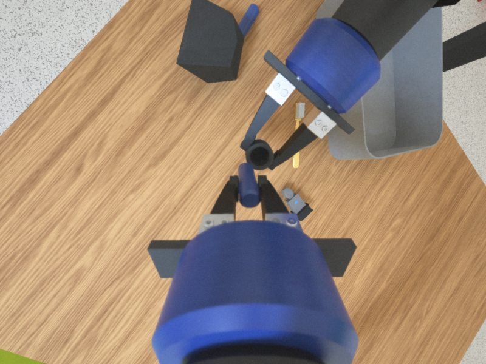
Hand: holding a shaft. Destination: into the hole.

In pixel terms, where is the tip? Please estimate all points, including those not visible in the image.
(245, 169)
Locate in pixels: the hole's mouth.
(259, 157)
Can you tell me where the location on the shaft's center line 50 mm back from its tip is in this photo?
(249, 194)
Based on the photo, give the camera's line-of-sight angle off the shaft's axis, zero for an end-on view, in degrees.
22.5 degrees
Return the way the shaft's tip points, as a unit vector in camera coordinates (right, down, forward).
[-0.04, -0.44, 0.89]
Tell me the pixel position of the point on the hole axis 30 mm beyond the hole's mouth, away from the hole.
(263, 167)
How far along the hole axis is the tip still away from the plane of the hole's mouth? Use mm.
Hard to tell from this far: about 0 to 11 mm. A closer look would settle it.
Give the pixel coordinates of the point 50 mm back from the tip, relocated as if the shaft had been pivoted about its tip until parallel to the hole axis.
(246, 192)
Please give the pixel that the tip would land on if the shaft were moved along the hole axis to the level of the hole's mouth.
(245, 169)
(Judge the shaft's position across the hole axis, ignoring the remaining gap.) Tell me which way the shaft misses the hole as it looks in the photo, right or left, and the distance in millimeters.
Left, 15.9 millimeters
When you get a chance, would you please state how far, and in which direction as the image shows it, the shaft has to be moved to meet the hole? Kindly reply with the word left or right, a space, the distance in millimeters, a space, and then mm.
right 15.9 mm
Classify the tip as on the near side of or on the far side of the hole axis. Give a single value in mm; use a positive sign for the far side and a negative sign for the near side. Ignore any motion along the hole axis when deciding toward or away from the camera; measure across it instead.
9.2
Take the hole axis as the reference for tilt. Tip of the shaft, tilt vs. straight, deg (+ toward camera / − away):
2.7°
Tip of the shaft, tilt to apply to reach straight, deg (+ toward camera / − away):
-2.7°
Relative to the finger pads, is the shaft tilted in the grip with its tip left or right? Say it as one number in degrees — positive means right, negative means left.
-2.9
